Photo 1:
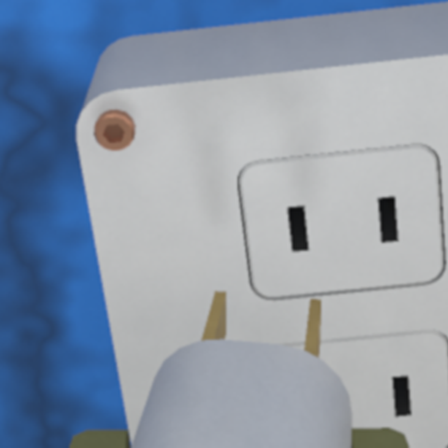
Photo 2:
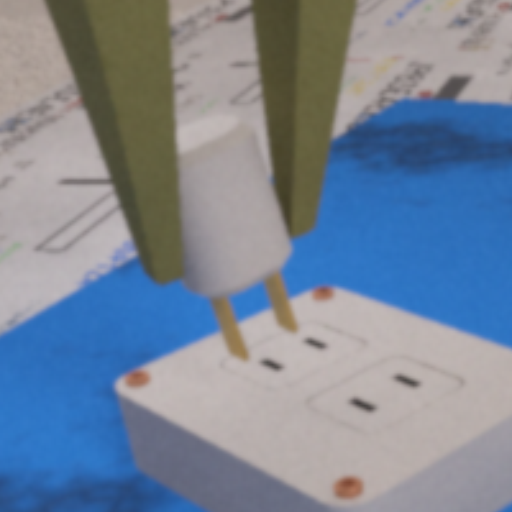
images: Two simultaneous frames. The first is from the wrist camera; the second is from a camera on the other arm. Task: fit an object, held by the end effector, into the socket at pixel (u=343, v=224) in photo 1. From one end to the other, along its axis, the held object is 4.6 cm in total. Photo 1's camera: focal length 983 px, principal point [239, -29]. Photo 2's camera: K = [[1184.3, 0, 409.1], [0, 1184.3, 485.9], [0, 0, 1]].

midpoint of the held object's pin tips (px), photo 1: [268, 314]
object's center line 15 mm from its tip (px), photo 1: [254, 389]
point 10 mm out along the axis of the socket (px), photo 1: [351, 265]
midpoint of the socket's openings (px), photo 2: [293, 354]
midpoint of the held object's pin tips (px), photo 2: [264, 343]
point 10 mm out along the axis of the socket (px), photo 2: [287, 313]
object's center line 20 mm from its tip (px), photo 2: [235, 258]
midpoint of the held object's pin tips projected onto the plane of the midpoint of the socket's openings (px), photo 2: [271, 382]
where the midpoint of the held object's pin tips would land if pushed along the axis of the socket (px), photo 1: [265, 273]
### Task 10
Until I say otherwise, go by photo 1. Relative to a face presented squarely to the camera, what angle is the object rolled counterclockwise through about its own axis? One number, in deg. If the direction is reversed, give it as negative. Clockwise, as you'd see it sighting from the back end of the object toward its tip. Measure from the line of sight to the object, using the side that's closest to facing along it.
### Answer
9
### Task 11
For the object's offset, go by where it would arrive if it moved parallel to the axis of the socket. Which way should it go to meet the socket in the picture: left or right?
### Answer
Right
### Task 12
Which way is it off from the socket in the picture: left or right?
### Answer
Left
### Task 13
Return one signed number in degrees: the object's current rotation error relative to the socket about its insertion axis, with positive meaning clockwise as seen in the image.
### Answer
6
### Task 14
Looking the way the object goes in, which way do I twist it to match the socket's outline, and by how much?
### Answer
Counterclockwise, 6°
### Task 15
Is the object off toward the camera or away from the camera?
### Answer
away from the camera
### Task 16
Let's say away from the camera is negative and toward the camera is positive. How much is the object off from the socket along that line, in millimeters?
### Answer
-6.5 mm
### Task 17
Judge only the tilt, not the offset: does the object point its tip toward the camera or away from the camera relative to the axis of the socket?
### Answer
away
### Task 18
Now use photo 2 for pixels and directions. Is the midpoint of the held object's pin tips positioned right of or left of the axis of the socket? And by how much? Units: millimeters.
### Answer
5.8 mm left
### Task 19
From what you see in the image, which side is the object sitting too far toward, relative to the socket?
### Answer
The left
